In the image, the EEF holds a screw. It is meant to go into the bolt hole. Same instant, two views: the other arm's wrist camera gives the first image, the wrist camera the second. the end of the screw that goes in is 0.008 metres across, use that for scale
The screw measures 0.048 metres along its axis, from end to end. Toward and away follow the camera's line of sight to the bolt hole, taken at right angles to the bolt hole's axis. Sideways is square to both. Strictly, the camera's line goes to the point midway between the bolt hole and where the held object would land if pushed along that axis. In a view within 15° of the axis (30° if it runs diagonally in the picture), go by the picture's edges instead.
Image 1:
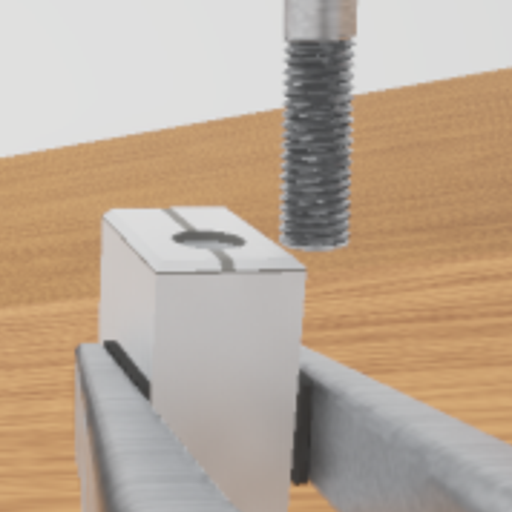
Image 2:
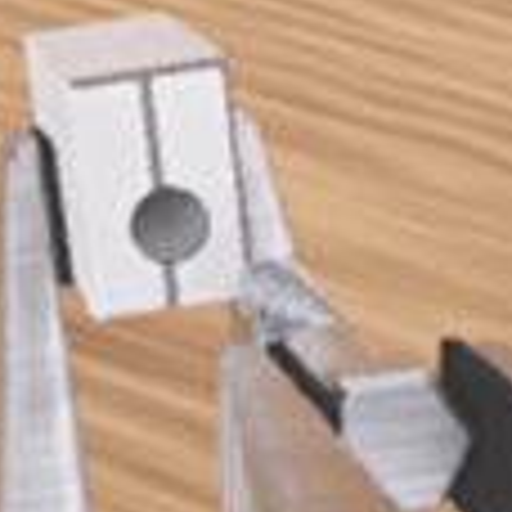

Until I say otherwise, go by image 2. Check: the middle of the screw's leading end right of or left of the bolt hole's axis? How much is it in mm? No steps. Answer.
Right, 11.1 mm
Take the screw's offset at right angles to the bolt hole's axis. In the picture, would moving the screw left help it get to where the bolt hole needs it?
Yes
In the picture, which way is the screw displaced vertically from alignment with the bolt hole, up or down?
Down
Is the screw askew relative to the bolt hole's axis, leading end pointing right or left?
Right
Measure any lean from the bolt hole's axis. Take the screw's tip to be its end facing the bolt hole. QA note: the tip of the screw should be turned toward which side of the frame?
Left
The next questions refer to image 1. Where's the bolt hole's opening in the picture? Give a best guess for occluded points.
(208, 239)
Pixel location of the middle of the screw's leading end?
(313, 243)
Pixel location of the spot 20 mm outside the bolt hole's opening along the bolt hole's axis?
(216, 85)
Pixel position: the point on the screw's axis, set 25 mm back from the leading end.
(319, 37)
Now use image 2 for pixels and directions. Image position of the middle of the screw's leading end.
(271, 286)
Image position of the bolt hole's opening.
(169, 225)
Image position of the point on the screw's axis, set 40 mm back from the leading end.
(367, 415)
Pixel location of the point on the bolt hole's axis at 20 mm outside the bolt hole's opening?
(210, 275)
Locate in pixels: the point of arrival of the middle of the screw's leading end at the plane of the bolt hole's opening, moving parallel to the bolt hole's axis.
(267, 282)
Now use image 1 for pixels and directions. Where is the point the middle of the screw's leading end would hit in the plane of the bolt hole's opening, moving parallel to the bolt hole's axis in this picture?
(312, 256)
